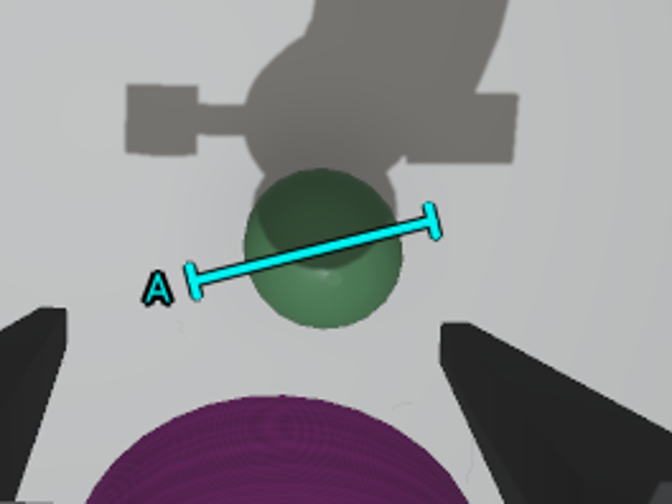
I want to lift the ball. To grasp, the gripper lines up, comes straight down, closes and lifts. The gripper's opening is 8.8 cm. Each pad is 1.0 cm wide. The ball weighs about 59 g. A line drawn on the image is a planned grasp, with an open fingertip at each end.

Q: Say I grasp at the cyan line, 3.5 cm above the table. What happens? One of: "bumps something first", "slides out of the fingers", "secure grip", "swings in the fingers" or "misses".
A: secure grip
